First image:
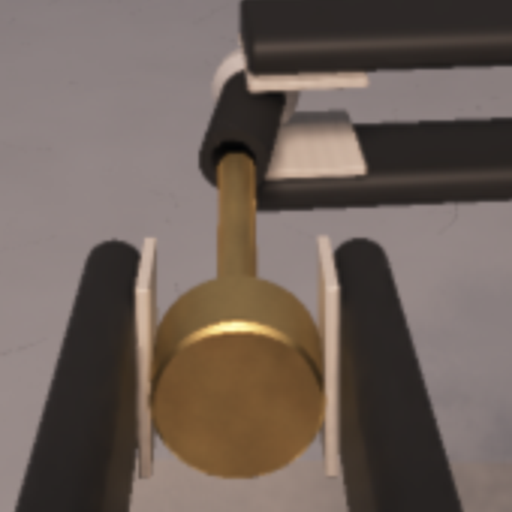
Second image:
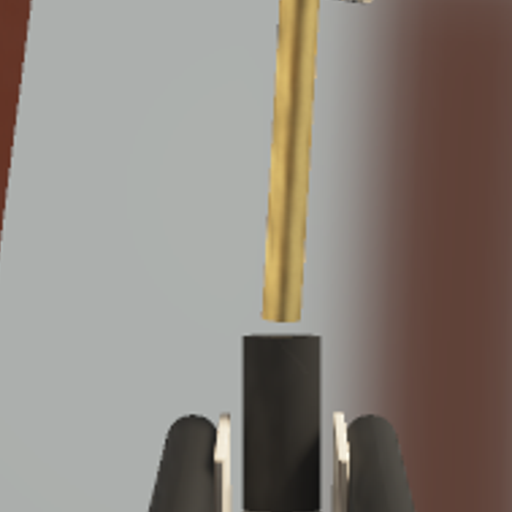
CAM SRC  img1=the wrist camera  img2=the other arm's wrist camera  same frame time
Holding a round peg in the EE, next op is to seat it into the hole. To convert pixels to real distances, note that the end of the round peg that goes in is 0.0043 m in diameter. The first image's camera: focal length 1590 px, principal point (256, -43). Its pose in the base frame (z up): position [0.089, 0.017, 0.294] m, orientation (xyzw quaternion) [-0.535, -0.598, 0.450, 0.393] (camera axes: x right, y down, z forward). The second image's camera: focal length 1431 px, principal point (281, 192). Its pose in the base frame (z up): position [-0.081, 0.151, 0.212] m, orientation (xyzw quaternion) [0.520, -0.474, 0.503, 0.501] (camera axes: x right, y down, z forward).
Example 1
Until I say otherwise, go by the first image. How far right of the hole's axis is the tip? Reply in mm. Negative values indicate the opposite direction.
0.6
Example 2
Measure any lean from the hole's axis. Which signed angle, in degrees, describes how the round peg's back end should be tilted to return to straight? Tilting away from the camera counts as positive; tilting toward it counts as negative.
+5°
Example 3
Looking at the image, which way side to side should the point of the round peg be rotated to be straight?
Right
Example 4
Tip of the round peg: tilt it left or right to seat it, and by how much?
Right by 7°
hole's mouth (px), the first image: (233, 161)
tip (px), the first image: (236, 169)
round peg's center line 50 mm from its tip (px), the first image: (237, 390)
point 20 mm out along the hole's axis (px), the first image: (207, 242)
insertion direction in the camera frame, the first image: [0.13, -0.33, 0.94]
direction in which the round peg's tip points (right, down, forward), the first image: [-0.01, -0.27, 0.96]
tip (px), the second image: (281, 318)
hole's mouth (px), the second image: (281, 336)
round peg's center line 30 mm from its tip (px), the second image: (296, 46)
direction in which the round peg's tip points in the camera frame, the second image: [-0.06, 0.99, 0.09]
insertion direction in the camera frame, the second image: [0.00, 1.00, -0.06]
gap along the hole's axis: 1.9 mm
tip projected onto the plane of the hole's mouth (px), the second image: (281, 336)
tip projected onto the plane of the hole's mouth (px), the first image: (238, 162)
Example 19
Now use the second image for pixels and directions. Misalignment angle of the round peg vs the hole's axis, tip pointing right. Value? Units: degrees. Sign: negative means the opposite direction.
-3
